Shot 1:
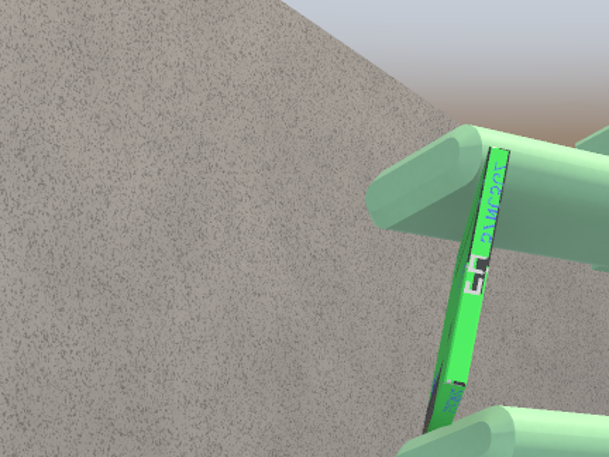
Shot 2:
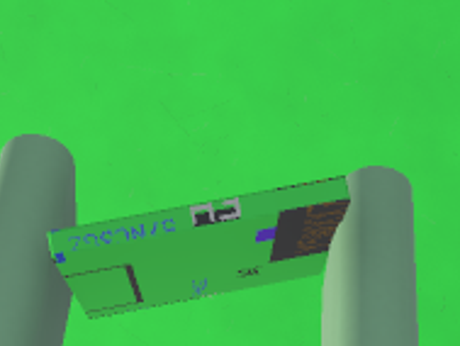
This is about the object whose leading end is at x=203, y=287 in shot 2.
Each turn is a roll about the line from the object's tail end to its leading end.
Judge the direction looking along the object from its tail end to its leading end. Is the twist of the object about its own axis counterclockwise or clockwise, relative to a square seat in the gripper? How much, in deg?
16° counterclockwise
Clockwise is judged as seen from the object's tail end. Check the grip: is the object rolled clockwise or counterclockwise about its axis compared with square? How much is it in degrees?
16° counterclockwise
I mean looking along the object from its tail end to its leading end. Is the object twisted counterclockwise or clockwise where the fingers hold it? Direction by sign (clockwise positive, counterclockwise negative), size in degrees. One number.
-16
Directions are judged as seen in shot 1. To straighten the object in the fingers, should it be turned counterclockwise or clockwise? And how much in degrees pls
16° counterclockwise
